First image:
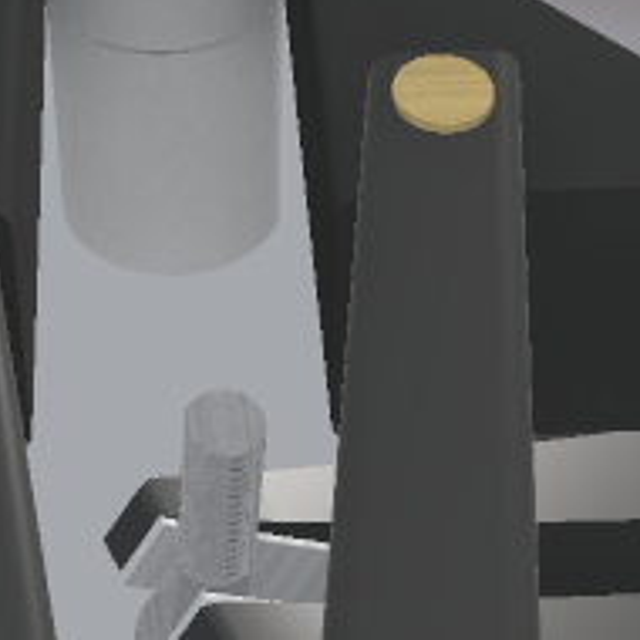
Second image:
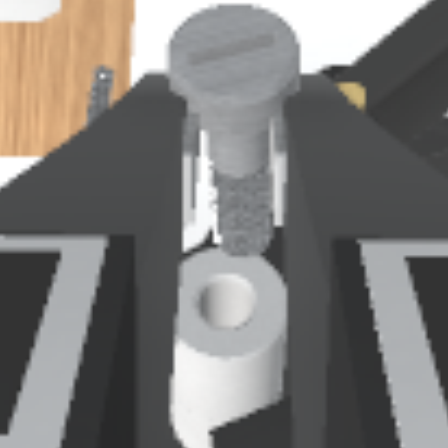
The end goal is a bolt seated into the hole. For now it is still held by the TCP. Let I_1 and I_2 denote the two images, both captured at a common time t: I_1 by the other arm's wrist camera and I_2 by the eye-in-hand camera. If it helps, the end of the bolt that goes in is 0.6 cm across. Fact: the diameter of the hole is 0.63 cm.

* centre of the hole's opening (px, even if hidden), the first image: (173, 198)
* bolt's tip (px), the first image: (225, 419)
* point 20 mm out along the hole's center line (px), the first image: (182, 409)
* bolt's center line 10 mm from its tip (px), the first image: (218, 512)
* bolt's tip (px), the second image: (242, 234)
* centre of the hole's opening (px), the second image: (225, 301)
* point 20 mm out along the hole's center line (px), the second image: (225, 215)
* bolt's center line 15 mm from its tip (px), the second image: (238, 148)
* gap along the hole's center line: 20.6 mm
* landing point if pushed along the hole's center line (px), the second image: (240, 322)
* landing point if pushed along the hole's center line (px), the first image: (220, 203)
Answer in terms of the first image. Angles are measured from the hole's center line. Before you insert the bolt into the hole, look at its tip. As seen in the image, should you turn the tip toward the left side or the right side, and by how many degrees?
The left side, 4 degrees
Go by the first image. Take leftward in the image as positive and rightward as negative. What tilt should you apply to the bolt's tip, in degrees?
4°
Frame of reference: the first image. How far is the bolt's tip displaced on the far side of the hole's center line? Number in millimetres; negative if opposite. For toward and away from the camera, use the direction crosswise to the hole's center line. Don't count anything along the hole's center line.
-0.6
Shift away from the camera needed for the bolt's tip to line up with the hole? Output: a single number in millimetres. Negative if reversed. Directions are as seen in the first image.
0.6
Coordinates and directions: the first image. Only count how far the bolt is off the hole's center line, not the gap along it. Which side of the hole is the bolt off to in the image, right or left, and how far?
Right, 3.0 mm
